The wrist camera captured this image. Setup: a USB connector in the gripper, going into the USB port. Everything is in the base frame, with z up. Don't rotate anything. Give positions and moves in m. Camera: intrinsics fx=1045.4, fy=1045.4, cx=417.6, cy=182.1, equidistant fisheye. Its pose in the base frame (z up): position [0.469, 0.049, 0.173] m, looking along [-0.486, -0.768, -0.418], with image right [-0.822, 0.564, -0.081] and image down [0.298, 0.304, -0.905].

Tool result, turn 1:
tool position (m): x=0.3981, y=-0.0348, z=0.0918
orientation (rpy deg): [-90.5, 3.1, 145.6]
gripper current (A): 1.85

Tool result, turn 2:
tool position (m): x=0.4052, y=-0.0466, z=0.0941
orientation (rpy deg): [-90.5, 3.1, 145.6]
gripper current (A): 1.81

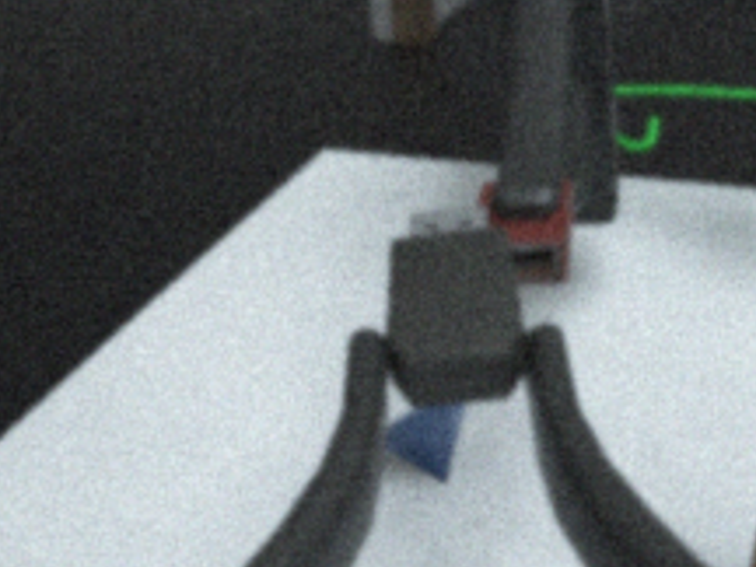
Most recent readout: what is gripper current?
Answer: 1.81 A
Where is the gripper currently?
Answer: x=0.4052, y=-0.0466, z=0.0941
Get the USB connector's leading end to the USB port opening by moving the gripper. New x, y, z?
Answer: x=0.3955, y=-0.0417, z=0.0847
